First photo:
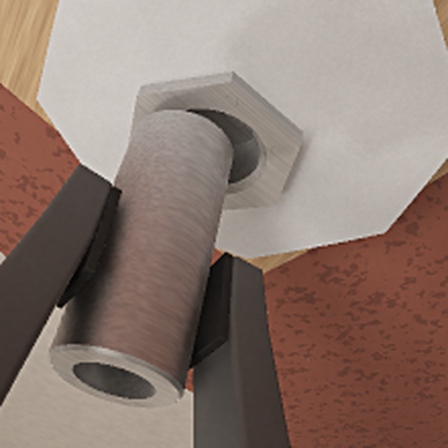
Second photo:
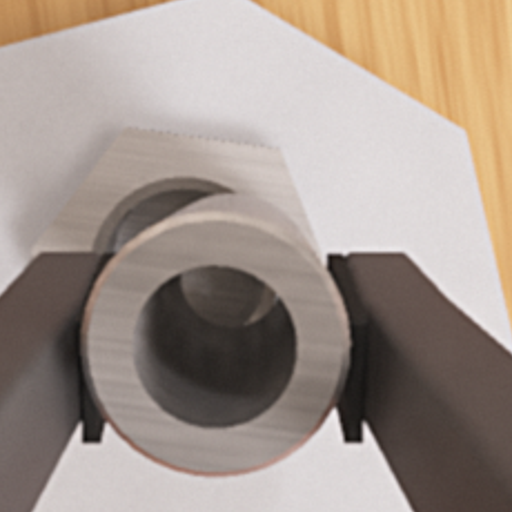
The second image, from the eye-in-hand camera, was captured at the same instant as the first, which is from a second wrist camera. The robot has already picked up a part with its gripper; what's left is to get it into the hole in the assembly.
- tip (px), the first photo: [182, 148]
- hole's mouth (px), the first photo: [209, 154]
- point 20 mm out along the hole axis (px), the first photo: [194, 208]
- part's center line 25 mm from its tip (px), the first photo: [160, 222]
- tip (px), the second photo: [231, 276]
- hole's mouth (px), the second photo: [184, 272]
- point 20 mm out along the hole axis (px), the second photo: [178, 289]
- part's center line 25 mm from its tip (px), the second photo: [226, 296]
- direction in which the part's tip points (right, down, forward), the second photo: [0.03, -0.10, 0.99]
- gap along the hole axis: 4.0 mm
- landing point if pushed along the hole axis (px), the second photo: [231, 273]
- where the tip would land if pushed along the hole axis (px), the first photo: [185, 138]
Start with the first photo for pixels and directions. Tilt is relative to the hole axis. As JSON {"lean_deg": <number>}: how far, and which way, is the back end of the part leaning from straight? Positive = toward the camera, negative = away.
{"lean_deg": -1.9}
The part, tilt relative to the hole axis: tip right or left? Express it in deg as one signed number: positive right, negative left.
-0.8
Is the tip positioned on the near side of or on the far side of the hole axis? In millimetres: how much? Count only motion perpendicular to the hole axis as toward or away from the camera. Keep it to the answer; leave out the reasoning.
3.0 mm to the near side
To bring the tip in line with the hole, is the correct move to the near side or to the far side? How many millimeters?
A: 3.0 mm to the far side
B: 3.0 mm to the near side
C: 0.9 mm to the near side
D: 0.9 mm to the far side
A
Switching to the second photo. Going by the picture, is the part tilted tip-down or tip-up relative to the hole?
tip-down
